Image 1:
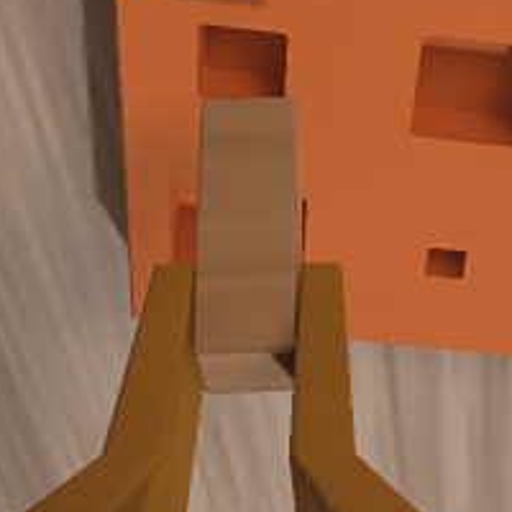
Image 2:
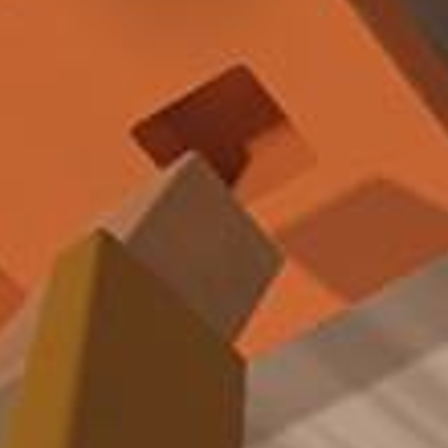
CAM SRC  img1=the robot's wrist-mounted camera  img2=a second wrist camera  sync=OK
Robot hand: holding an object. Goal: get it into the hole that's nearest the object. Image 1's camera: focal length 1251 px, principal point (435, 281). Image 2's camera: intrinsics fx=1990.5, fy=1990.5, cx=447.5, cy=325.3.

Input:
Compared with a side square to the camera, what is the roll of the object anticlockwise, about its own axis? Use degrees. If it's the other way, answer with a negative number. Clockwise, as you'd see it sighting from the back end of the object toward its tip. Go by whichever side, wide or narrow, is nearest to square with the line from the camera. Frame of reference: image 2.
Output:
-18

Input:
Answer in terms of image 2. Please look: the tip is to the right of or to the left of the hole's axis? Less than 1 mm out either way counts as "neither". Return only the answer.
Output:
left

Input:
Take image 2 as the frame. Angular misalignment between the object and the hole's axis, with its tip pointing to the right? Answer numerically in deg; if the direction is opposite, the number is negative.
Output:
15

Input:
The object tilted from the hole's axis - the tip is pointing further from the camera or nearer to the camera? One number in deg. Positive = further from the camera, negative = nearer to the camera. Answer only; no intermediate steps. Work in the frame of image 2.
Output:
9

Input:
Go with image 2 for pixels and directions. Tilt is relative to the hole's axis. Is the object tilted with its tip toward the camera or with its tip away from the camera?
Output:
It's tilted 9° with its tip away from the camera.

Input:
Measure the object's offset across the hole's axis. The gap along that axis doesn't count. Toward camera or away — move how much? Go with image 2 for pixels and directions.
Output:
1.4 mm toward the camera.

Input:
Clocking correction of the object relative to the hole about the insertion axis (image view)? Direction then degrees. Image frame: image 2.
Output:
CW 6 deg
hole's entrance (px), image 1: (241, 66)
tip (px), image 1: (252, 123)
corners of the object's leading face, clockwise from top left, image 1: (205, 99), (290, 96), (296, 146), (216, 149)
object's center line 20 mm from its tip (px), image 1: (250, 261)
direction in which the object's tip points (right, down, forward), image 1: [-0.06, -0.87, 0.49]
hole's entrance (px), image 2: (225, 146)
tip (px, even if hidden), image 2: (190, 238)
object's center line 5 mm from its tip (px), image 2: (171, 265)
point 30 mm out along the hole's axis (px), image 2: (216, 375)
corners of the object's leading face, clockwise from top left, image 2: (101, 220), (197, 154), (280, 257), (184, 319)
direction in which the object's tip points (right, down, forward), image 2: [0.18, -0.45, 0.87]
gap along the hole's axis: 11.4 mm
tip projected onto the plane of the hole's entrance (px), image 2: (195, 159)
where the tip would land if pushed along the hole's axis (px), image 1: (262, 71)
